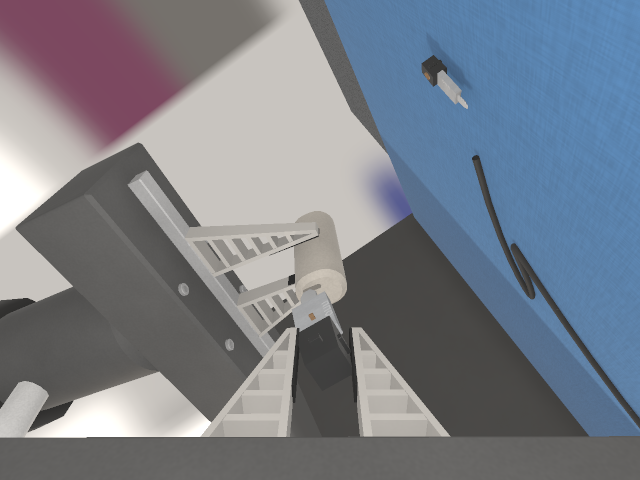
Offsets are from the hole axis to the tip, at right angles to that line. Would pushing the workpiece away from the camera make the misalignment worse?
Yes
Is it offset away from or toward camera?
Away
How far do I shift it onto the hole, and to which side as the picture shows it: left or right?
1.9 mm to the right
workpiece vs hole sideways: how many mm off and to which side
1.9 mm, left
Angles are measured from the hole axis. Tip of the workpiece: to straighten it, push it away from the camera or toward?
Toward
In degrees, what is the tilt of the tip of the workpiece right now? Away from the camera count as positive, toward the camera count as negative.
+11°
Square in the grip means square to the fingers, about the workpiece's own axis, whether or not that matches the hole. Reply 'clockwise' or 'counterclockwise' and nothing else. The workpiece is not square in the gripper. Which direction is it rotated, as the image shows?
counterclockwise
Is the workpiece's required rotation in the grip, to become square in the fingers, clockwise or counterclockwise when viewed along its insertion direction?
Clockwise
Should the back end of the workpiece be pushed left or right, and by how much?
Left, 6°
